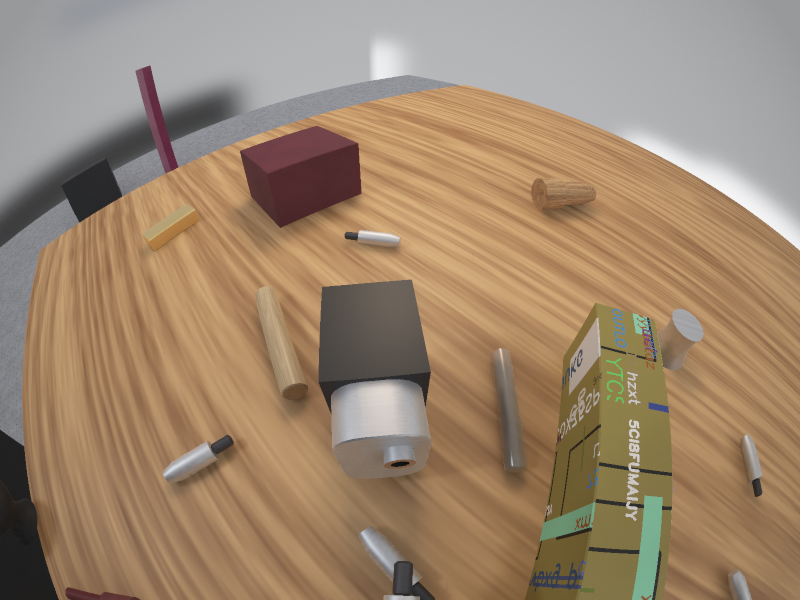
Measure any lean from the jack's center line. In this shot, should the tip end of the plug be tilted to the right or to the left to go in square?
It should be tilted to the left.
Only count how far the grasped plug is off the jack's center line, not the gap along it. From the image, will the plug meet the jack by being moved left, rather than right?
No
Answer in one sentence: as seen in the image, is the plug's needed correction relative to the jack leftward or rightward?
Its needed correction is rightward.
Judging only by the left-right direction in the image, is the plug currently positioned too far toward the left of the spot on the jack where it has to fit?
Yes
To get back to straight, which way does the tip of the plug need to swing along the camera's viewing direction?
Toward the camera
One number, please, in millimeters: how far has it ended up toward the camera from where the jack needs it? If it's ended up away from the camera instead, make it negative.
-5.8 mm
